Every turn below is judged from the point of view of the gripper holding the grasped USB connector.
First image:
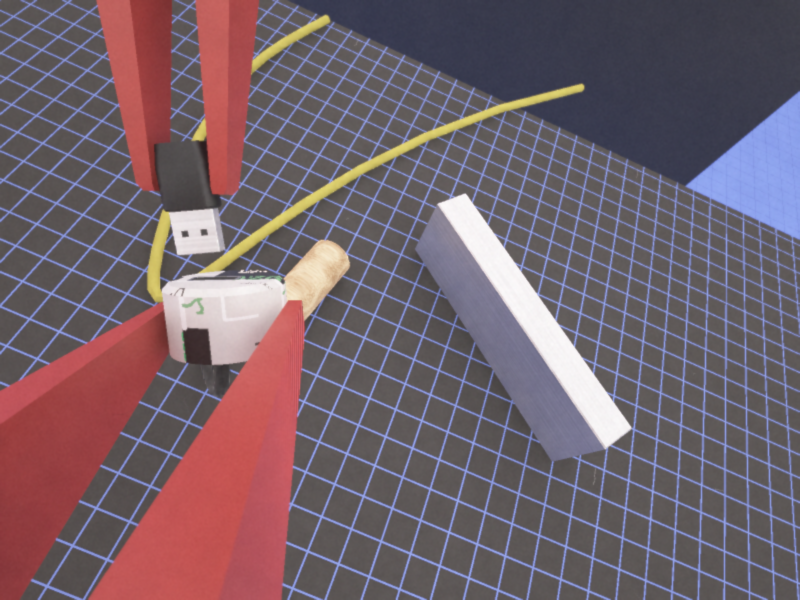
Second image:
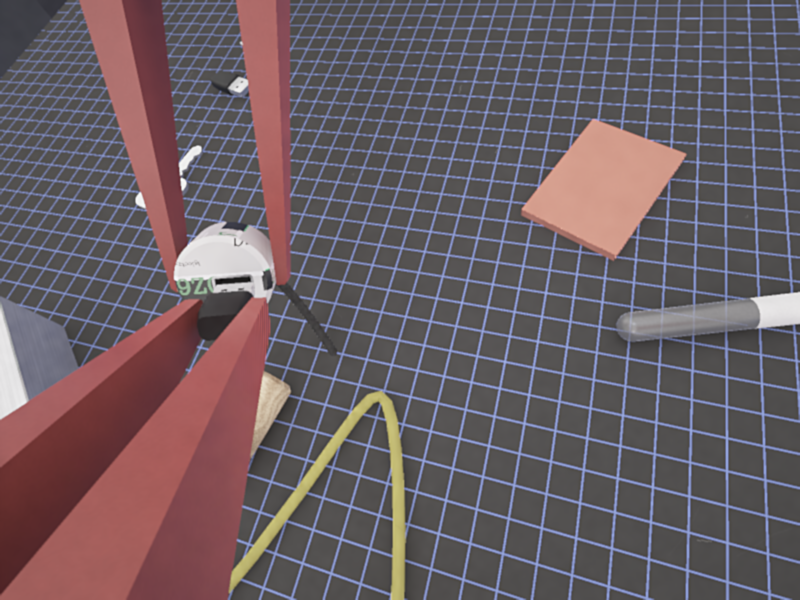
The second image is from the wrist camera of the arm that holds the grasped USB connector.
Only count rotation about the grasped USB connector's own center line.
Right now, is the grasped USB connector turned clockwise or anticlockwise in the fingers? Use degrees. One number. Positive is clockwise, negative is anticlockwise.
0
